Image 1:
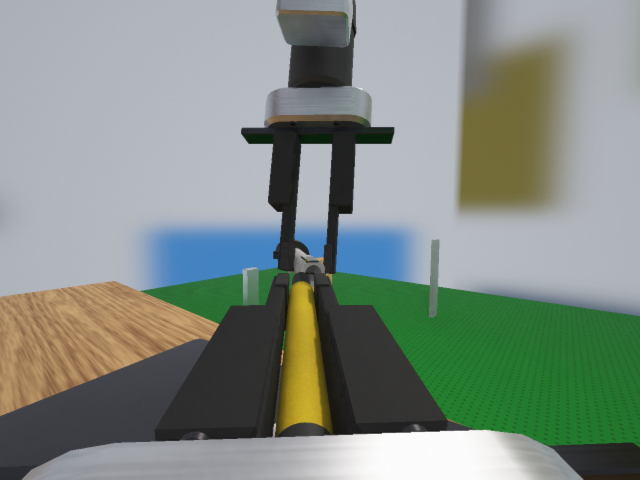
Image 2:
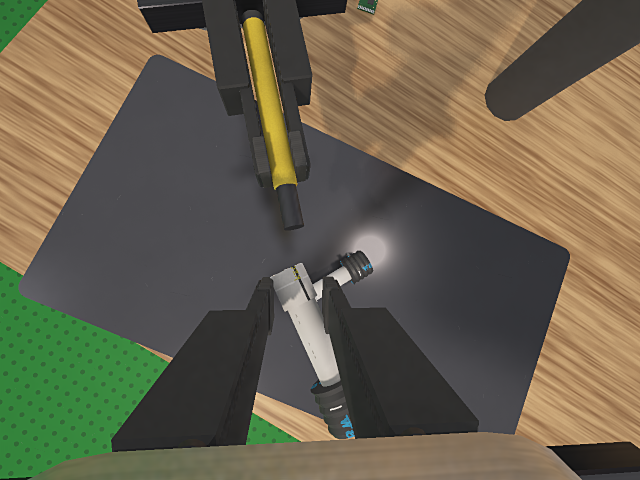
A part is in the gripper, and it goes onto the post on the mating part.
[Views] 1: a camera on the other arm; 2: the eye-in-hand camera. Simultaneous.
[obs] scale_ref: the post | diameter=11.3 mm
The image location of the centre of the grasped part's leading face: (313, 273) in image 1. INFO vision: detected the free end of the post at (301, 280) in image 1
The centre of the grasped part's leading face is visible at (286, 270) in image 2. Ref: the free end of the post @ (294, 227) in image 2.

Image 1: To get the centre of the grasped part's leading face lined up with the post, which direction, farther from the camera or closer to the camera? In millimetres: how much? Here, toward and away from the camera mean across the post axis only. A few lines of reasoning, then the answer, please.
Image 1: leading end at (313, 273), post at (301, 280)
Image 2: leading end at (286, 270), post at (294, 227)
Let g be the gap along the axis, d the offset away from image 1's camera, and s the offset to the right in image 1
s ≈ 8.5 mm
In image 1 it looks 4.8 mm out along the axis: 0.28 g - 0.96 d + 0.08 s = 4.8
In image 2 it looks 21.6 mm out along the axis: 0.98 g + 0.2 d - 0.03 s = 21.6
Solving: g = 21.9 mm, d = 2.1 mm
So: 2.1 mm closer

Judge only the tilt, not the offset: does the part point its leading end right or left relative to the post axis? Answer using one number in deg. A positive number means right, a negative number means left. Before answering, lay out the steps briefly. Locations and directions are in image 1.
Leading end at (313, 273)
50 mm back along its center line: (297, 258)
If it were straight, that would be at (310, 258)
The difference has a component of 13.5 px left
At about 1.14 px/mm, that's 13.5 / 1.14 = 11.8 mm
Its rear end leans asin(11.8 / 50) = 14° that way, so its leading end points right
So: 14

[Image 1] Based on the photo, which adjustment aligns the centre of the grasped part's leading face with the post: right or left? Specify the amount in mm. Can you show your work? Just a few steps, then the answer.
Leading end at (313, 273), post at (301, 280)
Gap along the axis ≈ 21.9 mm
Pushed straight on, it lands at (314, 282)
Its miss has a component of 13.4 px right
Scale that way ≈ 1.57 px/mm
Offset = 13.4 / 1.57 = 8.5 mm
So: 8.5 mm left

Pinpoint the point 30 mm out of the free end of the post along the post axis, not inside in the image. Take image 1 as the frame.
(300, 268)

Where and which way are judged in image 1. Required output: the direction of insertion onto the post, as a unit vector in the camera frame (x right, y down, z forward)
[0.07, 0.15, -0.99]

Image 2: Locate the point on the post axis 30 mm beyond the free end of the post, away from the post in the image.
(305, 281)

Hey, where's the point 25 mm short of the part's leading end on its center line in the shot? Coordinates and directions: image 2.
(305, 313)

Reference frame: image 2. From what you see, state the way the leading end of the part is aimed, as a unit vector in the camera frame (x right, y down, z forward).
[-0.43, -0.90, 0.11]

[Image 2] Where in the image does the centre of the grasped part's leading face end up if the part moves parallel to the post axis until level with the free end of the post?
(278, 231)
